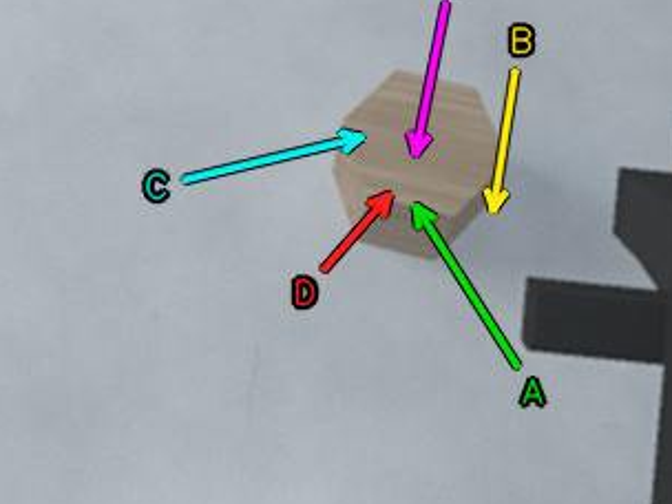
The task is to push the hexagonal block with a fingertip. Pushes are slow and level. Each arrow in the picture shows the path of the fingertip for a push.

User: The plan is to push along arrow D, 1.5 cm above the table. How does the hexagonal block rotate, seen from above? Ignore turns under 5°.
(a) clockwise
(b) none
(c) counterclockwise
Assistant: b
